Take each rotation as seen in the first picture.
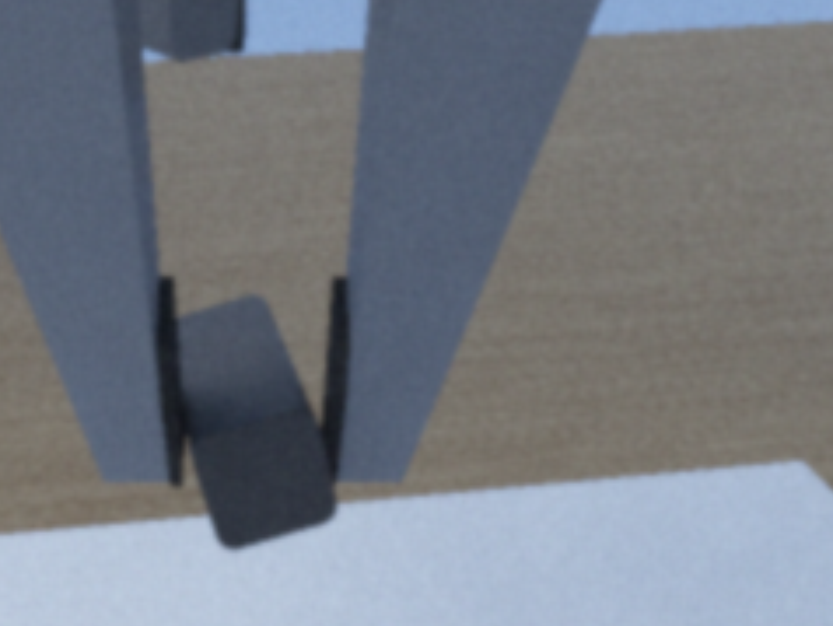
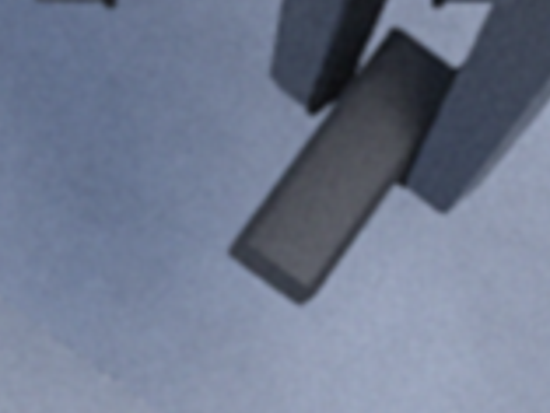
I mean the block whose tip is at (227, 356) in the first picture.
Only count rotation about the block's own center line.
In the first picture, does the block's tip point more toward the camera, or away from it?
Away
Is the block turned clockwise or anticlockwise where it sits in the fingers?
Anticlockwise
